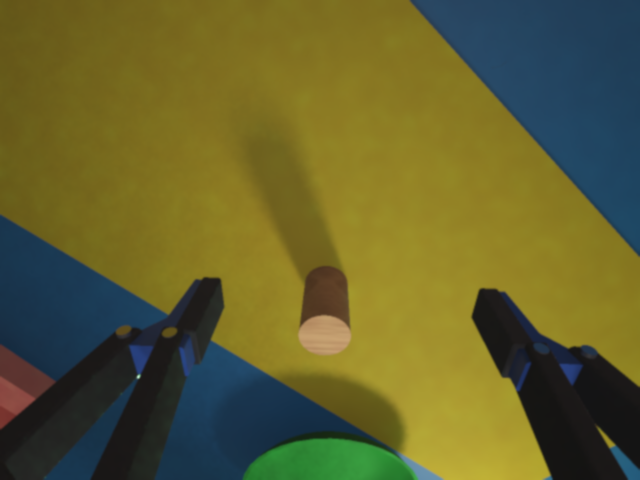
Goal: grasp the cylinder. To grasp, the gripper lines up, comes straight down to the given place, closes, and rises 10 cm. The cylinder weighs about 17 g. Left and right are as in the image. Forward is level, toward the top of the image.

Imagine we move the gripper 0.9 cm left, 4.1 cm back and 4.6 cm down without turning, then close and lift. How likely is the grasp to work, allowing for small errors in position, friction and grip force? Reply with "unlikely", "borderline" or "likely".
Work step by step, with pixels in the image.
Open fingertips: (238, 302) and (418, 309)
Their height above the table: 2.4 cm
Way in: clear.
The fingers overlap it by 2.4 cm from their tips.
Width at the pads: 2.7 cm
Once gripped, the pads press on it head-on.
Weight: about 17 g
Center of mass: (325, 307), 0.1 cm horizontally from the middle of where it's gripped
The pads can hold that.
Answer: likely
